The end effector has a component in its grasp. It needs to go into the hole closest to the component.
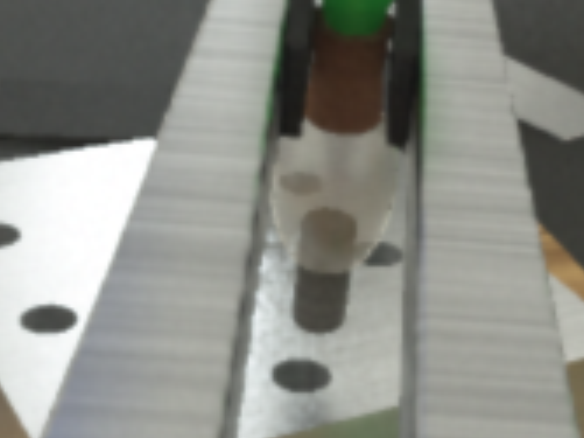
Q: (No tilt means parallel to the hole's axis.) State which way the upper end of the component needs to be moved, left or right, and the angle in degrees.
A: Left, 1.7 degrees
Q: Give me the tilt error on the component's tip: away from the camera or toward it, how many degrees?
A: Away from the camera, 10.9°
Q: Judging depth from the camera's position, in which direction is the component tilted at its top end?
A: Toward the camera's position
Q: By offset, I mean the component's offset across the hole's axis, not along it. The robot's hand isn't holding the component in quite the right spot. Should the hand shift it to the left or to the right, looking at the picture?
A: It should shift it to the left.
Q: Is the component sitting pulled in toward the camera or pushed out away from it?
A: Pushed out away from the camera, 2.3 mm.
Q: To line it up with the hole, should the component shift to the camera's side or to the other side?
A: the camera's side
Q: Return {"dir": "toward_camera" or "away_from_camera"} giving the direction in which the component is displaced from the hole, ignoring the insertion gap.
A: {"dir": "away_from_camera"}
